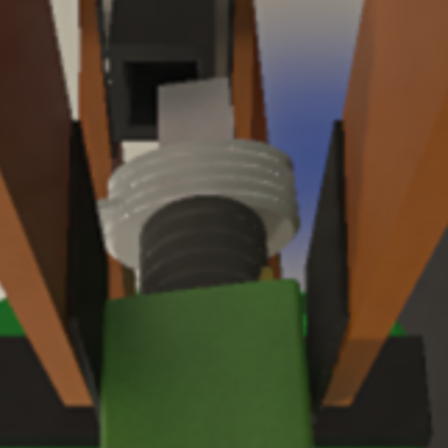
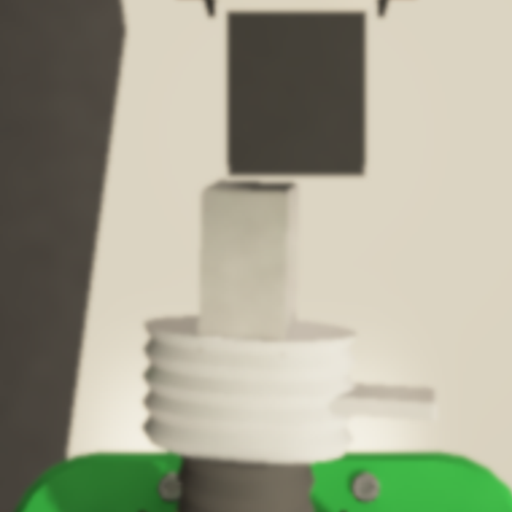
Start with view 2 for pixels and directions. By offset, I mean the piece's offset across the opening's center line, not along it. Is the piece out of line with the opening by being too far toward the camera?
Yes

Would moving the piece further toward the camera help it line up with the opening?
No

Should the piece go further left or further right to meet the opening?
right
